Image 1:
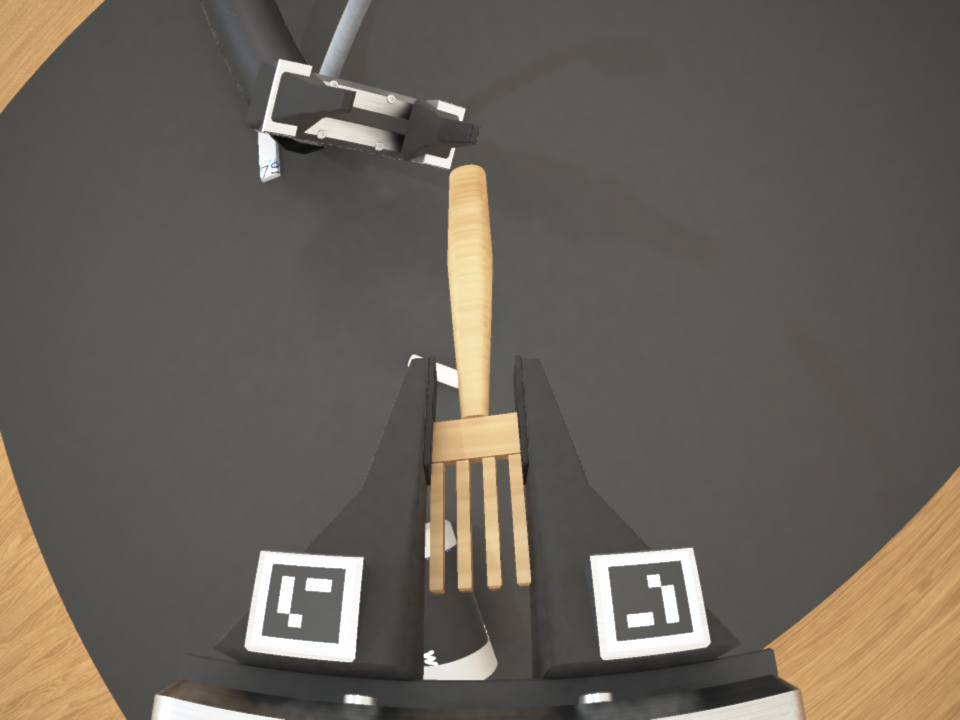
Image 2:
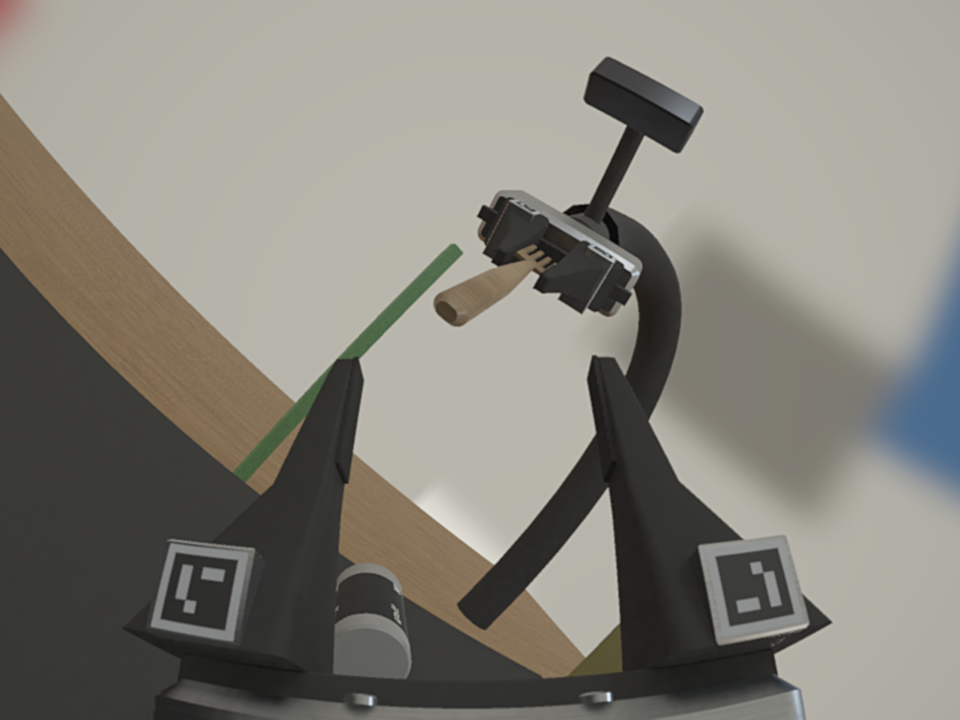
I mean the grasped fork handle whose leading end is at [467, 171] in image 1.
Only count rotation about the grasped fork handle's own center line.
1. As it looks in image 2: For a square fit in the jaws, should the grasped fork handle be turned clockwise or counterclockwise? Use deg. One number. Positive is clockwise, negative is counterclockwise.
-10
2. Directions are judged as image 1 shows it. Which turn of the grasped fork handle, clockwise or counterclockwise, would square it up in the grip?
Clockwise
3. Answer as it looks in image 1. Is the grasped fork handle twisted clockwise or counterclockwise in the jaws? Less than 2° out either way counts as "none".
Counterclockwise
